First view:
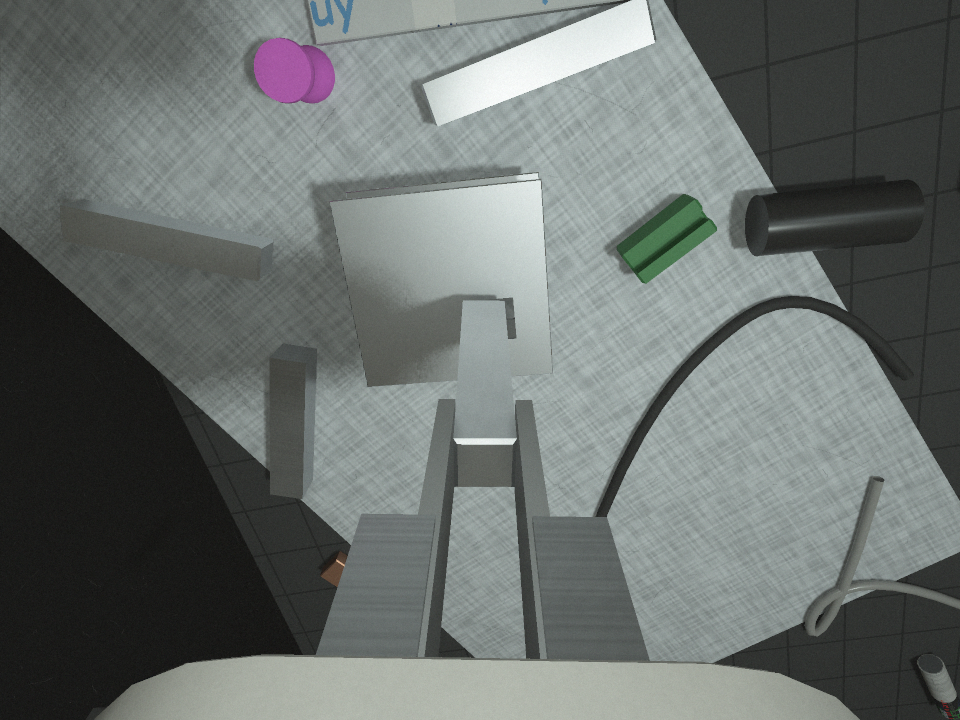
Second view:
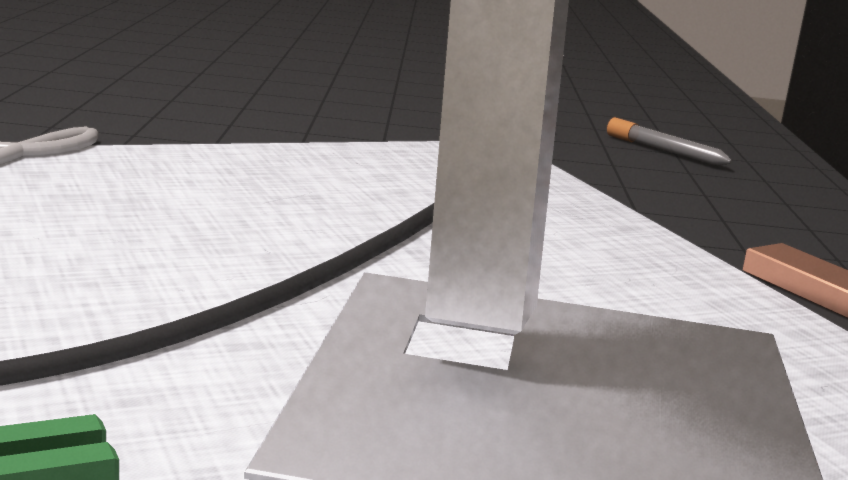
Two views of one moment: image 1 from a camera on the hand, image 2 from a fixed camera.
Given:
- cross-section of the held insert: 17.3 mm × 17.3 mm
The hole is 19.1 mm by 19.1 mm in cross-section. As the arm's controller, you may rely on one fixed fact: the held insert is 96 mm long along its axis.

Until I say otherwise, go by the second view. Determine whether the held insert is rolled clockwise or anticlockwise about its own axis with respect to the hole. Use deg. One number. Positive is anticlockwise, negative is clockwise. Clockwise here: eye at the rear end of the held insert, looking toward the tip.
-6
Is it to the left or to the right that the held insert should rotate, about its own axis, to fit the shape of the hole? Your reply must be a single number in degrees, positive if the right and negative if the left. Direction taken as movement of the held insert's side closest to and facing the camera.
6
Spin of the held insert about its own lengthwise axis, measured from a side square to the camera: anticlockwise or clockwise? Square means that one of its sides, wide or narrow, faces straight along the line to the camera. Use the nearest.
Clockwise
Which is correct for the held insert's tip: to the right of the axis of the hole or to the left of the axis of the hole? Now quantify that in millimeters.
Right, 3.2 mm
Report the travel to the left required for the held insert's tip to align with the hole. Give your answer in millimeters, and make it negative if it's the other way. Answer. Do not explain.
3.2
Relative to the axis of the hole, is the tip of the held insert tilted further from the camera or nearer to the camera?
Nearer
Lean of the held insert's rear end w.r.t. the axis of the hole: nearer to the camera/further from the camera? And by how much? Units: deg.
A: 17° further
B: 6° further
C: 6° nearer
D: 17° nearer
B
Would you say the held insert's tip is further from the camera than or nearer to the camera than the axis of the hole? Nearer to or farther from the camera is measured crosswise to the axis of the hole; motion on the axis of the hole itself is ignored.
Nearer
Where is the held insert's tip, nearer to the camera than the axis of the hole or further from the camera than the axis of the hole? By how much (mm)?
Nearer, 3.8 mm
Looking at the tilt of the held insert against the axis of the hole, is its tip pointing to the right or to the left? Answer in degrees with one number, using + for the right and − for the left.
2
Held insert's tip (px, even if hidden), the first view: (483, 318)
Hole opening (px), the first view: (493, 320)
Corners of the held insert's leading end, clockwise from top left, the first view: (465, 301), (501, 302), (500, 334), (465, 334)
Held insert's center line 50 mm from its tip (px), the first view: (484, 380)
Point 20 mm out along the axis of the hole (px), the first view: (491, 337)
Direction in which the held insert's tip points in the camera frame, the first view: [0.00, -0.49, 0.87]
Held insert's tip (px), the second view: (482, 316)
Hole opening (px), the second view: (461, 340)
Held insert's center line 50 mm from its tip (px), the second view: (508, 40)
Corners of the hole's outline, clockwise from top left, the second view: (419, 314), (515, 329), (507, 369), (403, 353)
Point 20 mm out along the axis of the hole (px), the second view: (473, 240)
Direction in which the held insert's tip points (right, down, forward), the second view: [-0.08, 0.97, 0.23]
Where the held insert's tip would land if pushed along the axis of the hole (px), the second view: (477, 351)
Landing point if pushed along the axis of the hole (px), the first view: (484, 312)
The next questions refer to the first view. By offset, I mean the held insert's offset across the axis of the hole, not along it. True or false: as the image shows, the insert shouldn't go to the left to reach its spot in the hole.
True
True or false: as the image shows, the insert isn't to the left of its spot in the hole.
False
